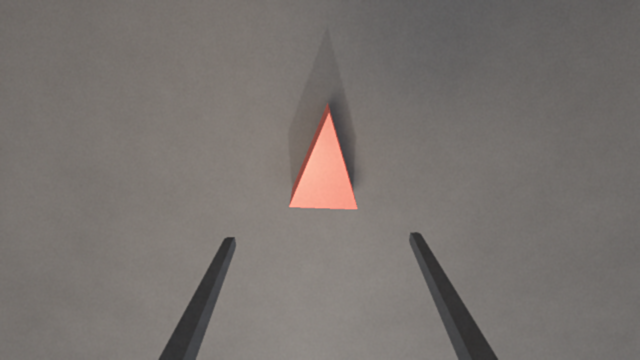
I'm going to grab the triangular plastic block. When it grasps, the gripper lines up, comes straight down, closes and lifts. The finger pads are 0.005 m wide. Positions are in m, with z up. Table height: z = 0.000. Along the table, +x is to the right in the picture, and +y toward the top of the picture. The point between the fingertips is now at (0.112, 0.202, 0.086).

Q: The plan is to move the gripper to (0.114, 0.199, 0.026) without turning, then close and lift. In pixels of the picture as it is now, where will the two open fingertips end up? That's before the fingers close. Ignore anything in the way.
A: (267, 175) and (382, 172)

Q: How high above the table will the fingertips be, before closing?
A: 0.026 m

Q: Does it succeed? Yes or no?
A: No
